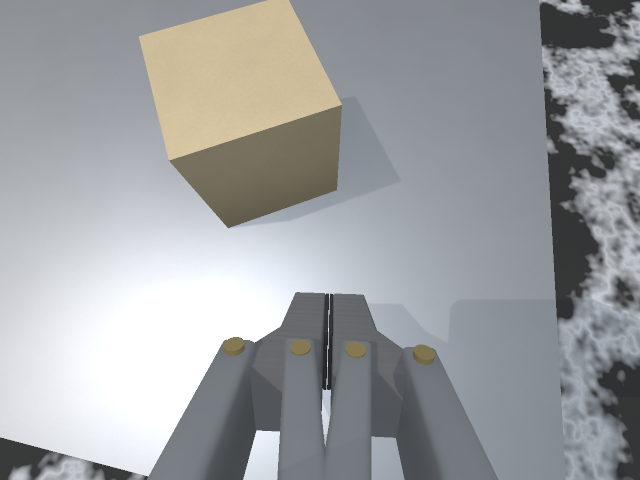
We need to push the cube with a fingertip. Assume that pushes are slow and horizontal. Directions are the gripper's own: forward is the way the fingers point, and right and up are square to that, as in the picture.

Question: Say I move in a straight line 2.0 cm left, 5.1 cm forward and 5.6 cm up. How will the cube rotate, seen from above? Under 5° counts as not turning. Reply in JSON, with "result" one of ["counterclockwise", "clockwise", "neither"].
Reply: {"result": "counterclockwise"}
